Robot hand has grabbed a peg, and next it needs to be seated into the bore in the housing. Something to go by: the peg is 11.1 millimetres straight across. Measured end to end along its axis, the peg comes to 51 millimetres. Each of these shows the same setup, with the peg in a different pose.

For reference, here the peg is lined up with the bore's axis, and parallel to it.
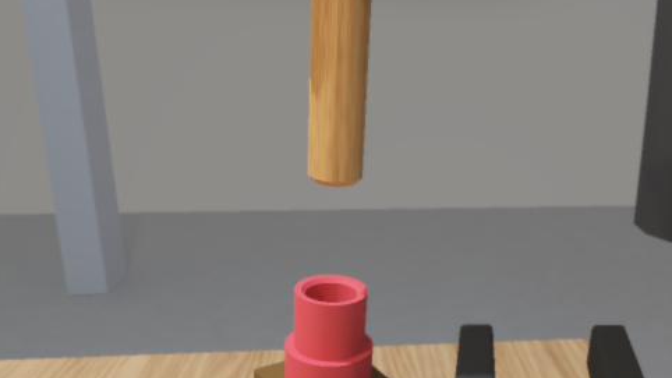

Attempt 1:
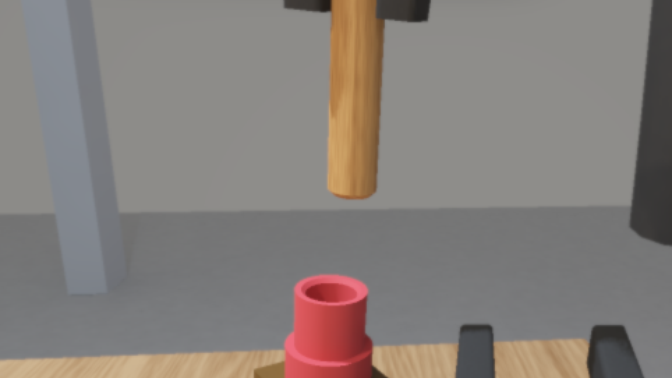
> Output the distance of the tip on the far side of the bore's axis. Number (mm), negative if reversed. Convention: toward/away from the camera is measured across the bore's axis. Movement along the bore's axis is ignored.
+12.7
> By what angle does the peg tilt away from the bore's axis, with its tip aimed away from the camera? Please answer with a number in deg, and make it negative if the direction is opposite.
0
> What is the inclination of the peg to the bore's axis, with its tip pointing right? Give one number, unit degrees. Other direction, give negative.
+1
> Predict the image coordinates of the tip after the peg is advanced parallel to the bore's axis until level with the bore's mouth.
[348, 268]
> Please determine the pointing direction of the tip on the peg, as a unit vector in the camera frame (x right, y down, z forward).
[-0.08, 0.92, 0.39]
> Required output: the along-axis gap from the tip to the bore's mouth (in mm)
18.3

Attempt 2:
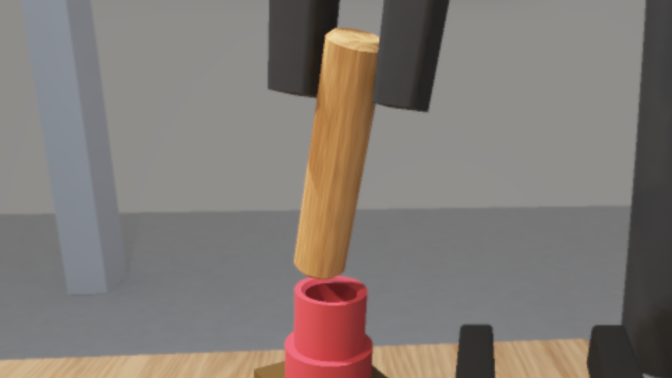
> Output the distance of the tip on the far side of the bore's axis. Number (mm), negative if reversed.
+1.1
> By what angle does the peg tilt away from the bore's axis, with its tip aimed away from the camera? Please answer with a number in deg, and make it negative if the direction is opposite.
+10
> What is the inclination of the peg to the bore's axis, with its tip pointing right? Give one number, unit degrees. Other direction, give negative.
-7
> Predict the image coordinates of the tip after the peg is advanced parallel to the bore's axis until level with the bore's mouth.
[318, 287]
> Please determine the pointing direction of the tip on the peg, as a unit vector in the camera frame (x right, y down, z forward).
[-0.23, 0.83, 0.51]
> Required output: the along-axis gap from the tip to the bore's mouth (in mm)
4.5

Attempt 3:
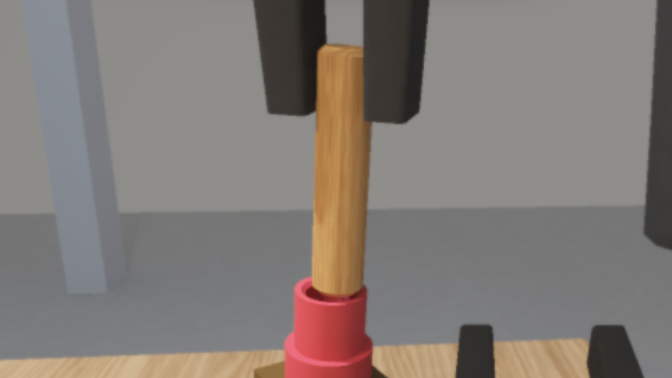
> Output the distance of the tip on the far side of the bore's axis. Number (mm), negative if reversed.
-1.2
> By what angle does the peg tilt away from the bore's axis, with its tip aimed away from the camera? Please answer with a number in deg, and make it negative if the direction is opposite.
0
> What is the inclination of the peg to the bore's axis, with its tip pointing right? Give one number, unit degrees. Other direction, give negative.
0
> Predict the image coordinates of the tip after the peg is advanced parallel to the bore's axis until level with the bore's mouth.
[337, 292]
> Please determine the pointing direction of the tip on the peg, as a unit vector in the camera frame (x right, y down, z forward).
[-0.09, 0.92, 0.39]
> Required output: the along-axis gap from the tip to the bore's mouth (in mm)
0.8

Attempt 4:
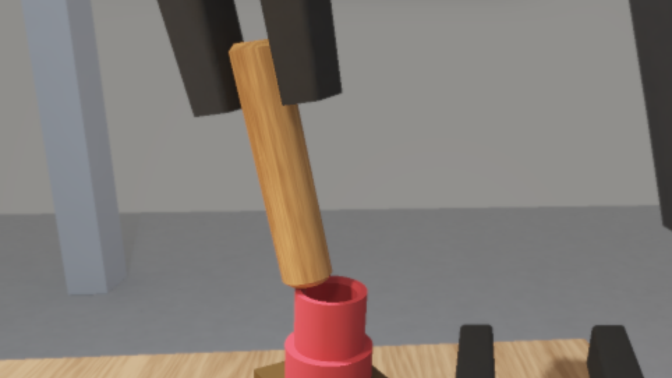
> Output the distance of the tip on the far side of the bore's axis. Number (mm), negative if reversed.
+1.7
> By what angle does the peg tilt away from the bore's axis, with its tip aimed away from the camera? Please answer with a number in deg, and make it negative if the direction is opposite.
-5
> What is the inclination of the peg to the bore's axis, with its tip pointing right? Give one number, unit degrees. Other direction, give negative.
+13
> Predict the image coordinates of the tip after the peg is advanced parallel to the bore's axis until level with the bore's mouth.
[308, 285]
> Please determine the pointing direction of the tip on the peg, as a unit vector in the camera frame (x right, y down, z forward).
[0.14, 0.93, 0.34]
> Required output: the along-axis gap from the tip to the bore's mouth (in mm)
1.2

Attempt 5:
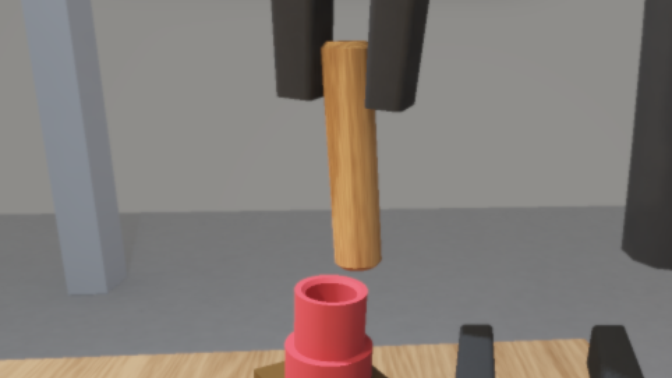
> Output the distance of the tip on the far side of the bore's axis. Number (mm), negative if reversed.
+12.9
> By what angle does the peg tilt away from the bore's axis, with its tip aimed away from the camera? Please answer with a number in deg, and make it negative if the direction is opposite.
-3
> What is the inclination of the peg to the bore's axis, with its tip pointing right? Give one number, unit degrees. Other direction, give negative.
+6
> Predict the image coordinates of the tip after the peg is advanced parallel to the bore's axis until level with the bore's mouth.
[358, 268]
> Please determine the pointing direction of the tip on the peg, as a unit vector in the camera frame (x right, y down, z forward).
[0.01, 0.93, 0.36]
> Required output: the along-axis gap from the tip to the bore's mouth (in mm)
0.8

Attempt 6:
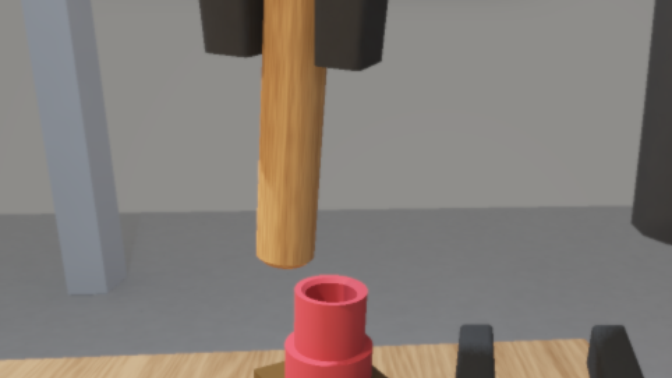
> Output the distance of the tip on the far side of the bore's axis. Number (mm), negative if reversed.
-12.0
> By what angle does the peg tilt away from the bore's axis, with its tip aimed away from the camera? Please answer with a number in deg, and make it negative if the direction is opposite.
+1
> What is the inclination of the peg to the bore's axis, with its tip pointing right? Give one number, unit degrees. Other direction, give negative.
-2
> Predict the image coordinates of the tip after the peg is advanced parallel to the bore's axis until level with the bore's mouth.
[285, 313]
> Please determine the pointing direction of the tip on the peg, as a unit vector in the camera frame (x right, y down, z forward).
[-0.14, 0.91, 0.39]
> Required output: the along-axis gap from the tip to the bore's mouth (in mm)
11.7

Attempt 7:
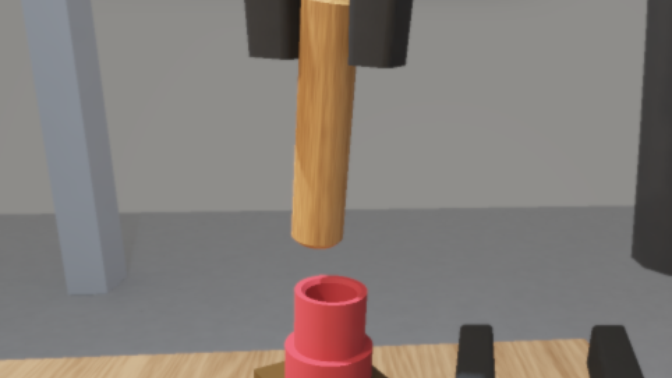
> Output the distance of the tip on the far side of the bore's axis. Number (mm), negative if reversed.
+3.6
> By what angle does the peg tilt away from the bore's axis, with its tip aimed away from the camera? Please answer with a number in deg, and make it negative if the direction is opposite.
+4
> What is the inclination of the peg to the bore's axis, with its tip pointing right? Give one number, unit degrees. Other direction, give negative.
-2
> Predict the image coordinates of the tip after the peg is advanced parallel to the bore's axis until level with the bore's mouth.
[316, 282]
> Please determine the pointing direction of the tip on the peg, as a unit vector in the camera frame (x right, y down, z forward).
[-0.14, 0.88, 0.45]
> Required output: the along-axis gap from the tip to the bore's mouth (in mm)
10.1
